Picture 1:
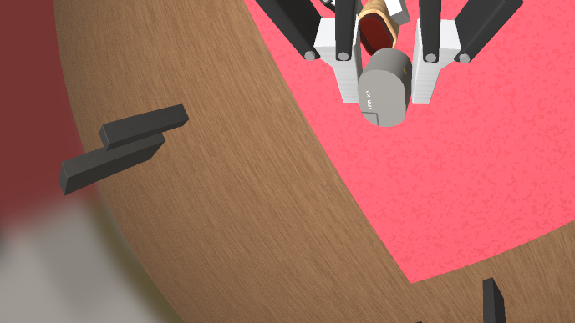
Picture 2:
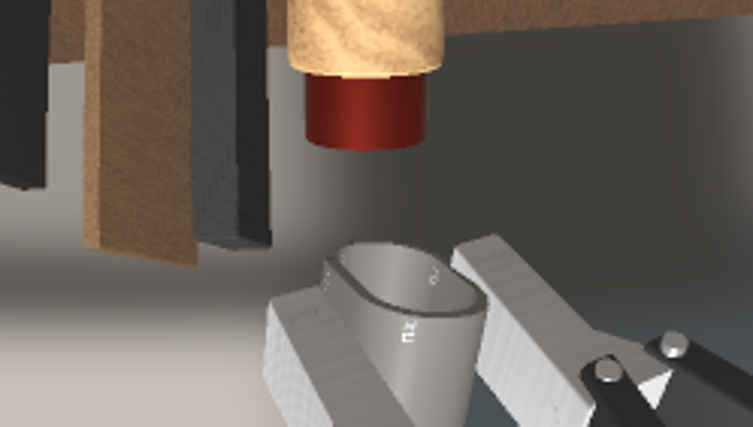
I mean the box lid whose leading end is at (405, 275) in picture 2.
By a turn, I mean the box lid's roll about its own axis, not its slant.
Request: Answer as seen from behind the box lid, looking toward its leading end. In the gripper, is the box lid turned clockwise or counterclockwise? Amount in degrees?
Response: Counterclockwise, 5°
